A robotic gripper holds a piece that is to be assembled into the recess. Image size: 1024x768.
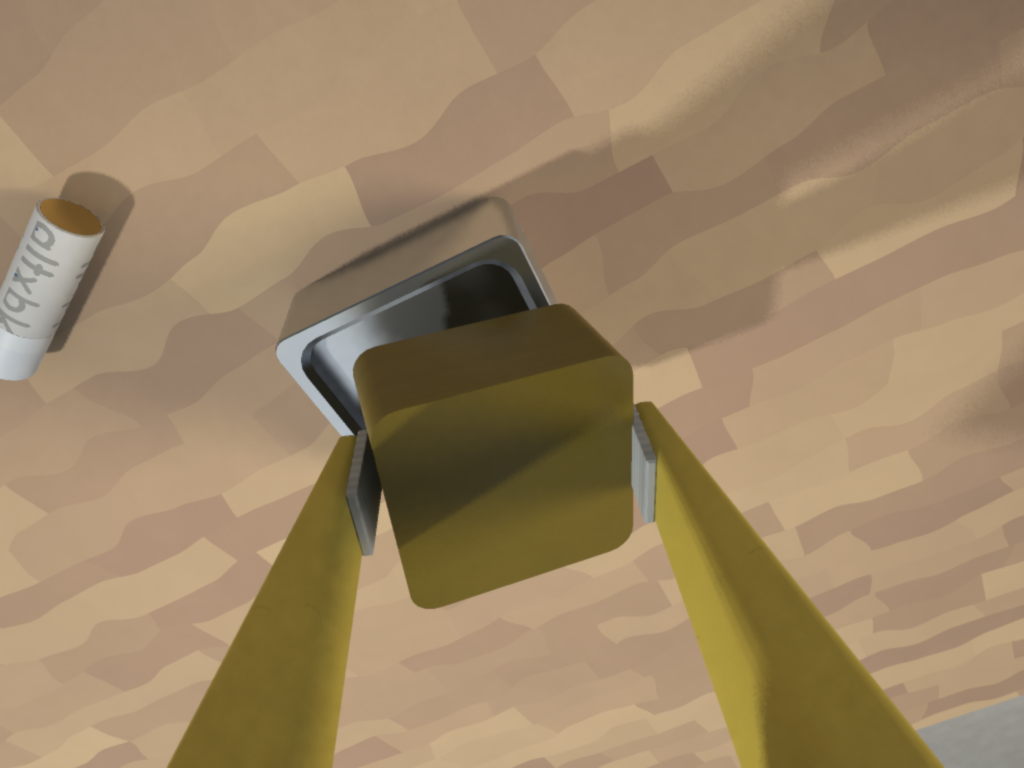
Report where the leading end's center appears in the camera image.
(481, 422)

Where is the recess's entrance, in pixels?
(451, 390)

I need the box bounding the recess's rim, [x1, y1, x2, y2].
[298, 258, 587, 496]

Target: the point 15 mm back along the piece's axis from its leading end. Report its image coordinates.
(500, 456)

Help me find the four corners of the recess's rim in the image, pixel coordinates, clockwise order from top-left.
(298, 354), (501, 258), (587, 422), (411, 496)

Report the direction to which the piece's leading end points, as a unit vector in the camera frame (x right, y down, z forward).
[-0.32, -0.48, 0.82]

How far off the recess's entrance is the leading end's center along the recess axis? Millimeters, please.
13 mm

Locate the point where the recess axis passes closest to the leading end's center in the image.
(453, 422)

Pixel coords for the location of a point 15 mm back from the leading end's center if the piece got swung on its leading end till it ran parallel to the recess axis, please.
(485, 463)

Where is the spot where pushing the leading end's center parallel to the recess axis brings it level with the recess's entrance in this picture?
(478, 391)

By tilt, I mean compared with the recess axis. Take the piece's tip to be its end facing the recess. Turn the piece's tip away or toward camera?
toward

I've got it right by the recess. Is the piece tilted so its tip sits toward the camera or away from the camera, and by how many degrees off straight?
Tip away from the camera, 5°

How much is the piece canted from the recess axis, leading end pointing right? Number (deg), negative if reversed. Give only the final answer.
-13

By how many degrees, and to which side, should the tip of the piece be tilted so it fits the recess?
13° to the right

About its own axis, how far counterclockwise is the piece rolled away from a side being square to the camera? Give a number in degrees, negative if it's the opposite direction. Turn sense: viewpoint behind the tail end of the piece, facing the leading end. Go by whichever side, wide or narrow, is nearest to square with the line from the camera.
-16

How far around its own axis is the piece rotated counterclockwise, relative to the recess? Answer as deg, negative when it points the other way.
-20

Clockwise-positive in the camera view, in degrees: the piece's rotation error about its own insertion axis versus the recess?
20°

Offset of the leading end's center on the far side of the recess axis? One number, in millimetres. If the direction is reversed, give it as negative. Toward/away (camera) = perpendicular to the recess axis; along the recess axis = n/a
1

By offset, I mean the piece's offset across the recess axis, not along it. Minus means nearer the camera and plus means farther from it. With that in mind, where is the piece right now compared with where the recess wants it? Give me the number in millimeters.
+1 mm
